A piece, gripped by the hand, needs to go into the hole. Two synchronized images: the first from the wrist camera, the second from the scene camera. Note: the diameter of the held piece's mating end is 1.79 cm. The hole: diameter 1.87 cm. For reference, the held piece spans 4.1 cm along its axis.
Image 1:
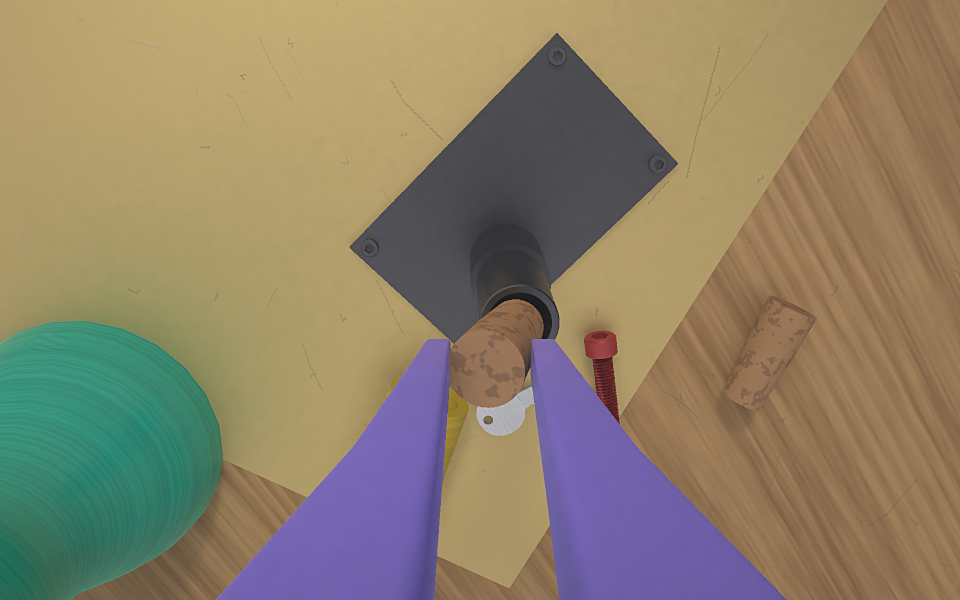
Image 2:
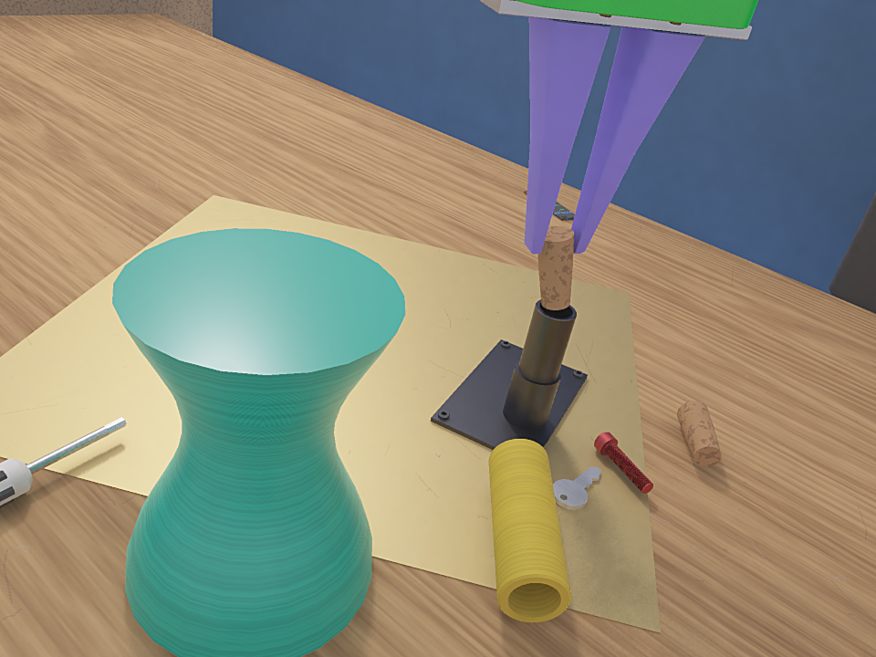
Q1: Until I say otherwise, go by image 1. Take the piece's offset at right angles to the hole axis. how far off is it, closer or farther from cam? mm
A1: closer, 1 mm
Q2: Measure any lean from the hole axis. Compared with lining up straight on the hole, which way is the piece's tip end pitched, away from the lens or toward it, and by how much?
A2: Away from the lens, 7°
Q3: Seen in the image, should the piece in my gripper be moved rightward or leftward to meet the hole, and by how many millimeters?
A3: Rightward, 1 mm
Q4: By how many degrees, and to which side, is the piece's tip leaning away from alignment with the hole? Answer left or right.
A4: 13 degrees, right
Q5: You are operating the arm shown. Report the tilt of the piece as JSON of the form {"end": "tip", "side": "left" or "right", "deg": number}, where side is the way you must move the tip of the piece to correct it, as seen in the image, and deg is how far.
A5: {"end": "tip", "side": "left", "deg": 13}
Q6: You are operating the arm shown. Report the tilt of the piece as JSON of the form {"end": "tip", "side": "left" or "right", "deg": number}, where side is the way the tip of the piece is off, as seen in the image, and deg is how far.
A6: {"end": "tip", "side": "right", "deg": 13}
